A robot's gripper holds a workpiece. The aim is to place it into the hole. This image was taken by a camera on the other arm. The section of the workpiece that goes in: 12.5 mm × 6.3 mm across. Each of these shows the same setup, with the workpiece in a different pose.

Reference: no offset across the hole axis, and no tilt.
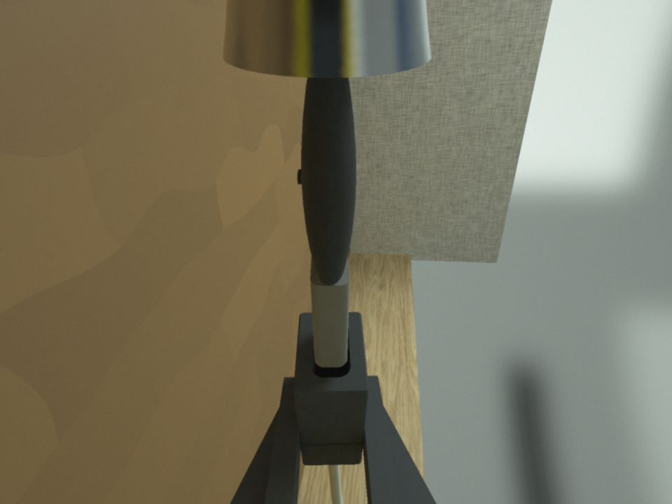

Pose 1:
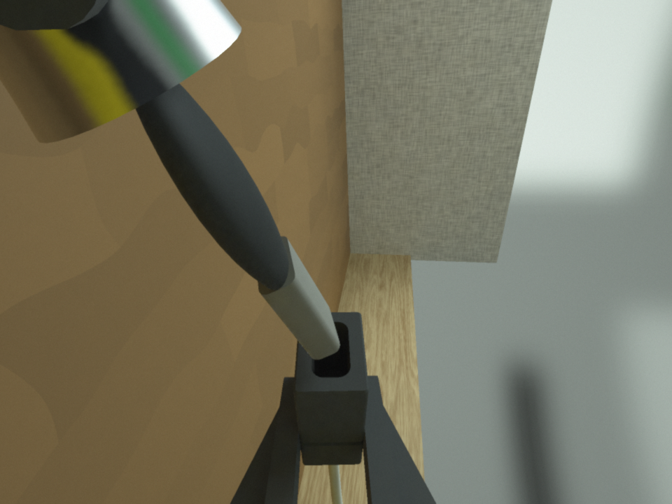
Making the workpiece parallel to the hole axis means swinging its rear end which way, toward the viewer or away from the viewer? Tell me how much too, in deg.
Away, 6.3 degrees
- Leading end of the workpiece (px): (321, 331)

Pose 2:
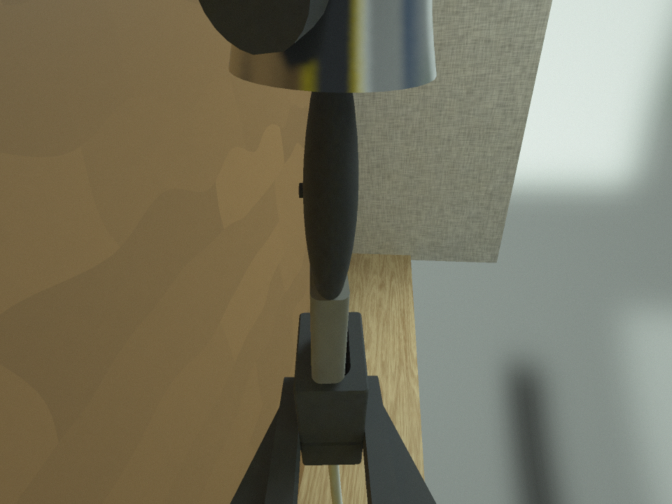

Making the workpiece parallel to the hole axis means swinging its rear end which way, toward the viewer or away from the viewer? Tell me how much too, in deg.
Toward, 2.0 degrees
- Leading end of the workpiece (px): (327, 357)

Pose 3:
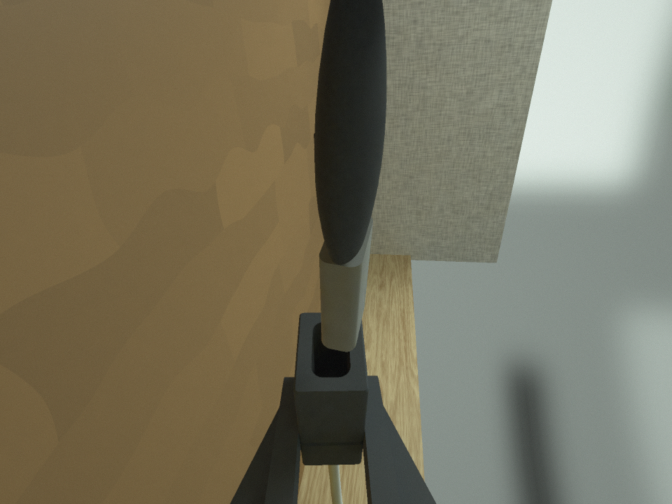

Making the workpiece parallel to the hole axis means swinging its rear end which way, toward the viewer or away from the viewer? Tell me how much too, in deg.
Away, 4.9 degrees
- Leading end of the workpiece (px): (344, 323)

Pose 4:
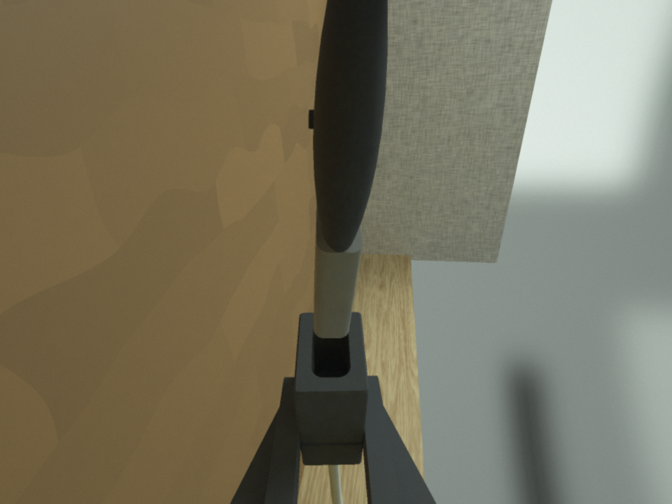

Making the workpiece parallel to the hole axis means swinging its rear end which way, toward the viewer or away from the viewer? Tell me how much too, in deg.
Away, 7.1 degrees
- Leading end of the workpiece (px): (330, 310)
